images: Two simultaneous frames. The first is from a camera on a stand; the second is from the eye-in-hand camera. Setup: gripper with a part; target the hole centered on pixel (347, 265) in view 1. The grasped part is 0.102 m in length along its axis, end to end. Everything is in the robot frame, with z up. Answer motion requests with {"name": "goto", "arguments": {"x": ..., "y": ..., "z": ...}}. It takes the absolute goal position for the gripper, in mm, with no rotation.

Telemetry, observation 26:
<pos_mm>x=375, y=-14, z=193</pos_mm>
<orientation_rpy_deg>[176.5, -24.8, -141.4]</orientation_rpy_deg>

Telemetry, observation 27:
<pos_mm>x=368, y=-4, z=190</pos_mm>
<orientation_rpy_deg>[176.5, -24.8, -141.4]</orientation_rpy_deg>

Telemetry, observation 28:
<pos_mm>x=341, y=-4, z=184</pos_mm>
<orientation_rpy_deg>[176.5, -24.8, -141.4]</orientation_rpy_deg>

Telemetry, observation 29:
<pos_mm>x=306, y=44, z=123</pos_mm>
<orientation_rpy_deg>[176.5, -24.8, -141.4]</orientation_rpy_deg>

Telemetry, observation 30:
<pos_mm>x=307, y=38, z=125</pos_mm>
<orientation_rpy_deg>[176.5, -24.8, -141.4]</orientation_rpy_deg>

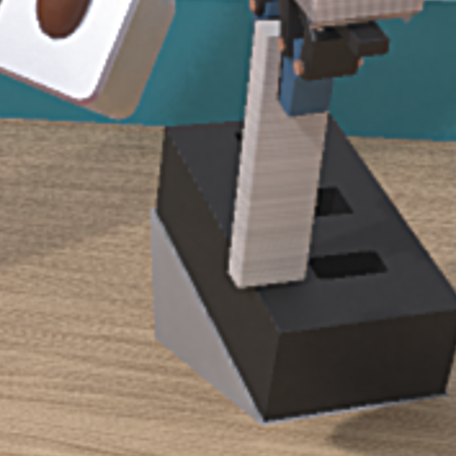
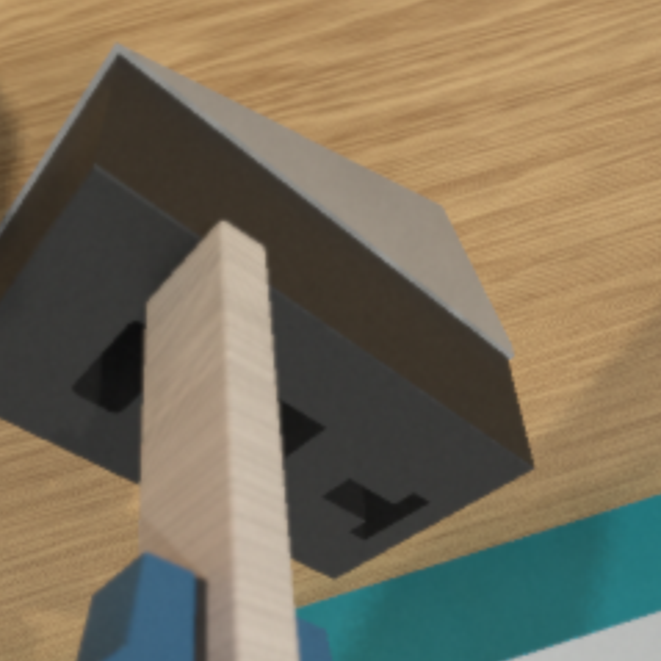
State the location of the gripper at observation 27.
x=368, y=-4, z=190
